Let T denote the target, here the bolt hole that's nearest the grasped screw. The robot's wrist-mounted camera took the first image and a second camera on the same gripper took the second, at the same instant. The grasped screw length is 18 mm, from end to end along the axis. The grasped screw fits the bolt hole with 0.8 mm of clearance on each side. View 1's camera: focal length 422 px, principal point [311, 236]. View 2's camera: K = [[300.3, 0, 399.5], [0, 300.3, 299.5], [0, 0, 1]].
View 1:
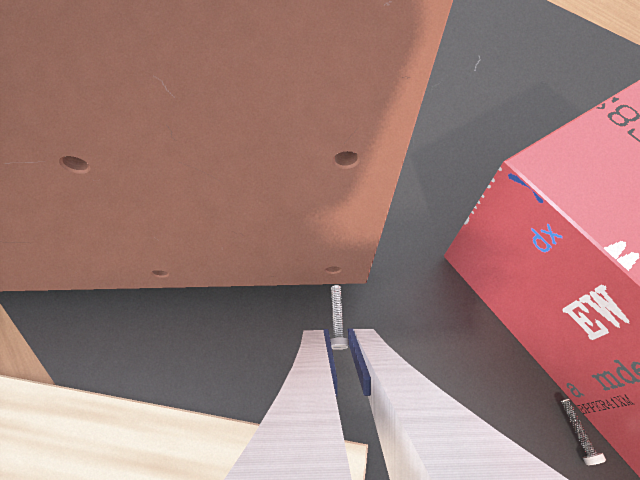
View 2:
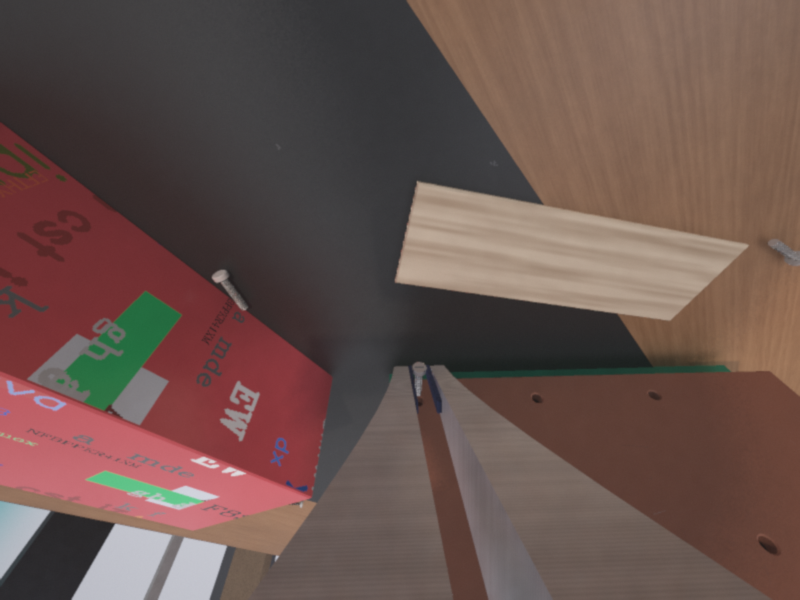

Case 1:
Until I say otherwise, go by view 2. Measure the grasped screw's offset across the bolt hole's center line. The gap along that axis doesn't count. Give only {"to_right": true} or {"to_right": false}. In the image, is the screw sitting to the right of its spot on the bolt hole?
{"to_right": false}

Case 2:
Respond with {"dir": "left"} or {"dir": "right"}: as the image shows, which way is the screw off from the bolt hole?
{"dir": "left"}

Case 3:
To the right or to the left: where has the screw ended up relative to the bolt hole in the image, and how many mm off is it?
To the left, 1 mm
